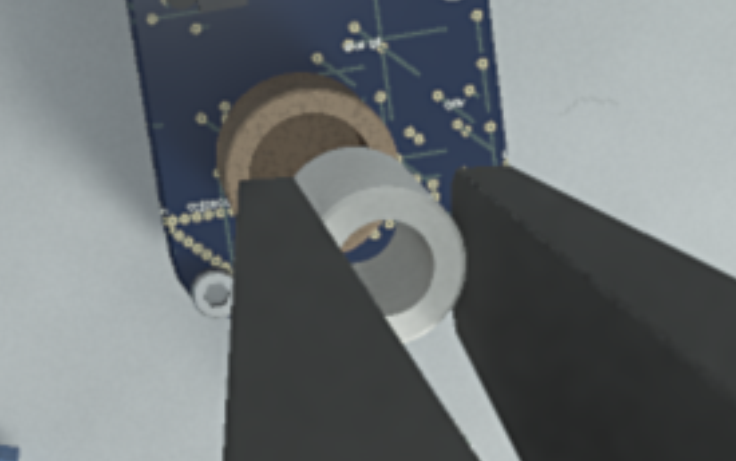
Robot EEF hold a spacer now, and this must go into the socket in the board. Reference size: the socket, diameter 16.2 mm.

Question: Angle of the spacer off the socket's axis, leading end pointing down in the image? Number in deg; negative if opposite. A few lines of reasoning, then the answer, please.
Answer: Leading end at (352, 220)
10 mm back along its center line: (368, 244)
If it were straight, that would be at (368, 244)
The difference has a component of 0.0 px down in the image
At about 9.67 px/mm, that's 0.0 / 9.67 = 0.0 mm
Its back end leans asin(0.0 / 10) = 0° that way
Answer: 0

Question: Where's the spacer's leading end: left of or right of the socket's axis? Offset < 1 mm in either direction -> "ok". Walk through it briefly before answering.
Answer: Leading end at (352, 220), socket at (312, 175)
Gap along the axis ≈ 35.3 mm
Pushed straight in, it lands at (307, 152)
Its miss has a component of 4.6 px left
Scale that way ≈ 7.82 px/mm
Offset = 4.6 / 7.82 = 0.6 mm
Answer: ok

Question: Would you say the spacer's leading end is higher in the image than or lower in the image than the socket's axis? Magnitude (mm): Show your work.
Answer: Leading end at (352, 220), socket at (312, 175)
Gap along the axis ≈ 35.3 mm
Pushed straight in, it lands at (307, 152)
Its miss has a component of 22.9 px up in the image
Scale that way ≈ 7.72 px/mm
Offset = 22.9 / 7.72 = 3.0 mm
Answer: 3.0 mm higher
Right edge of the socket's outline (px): (375, 174)
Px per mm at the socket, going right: 7.8
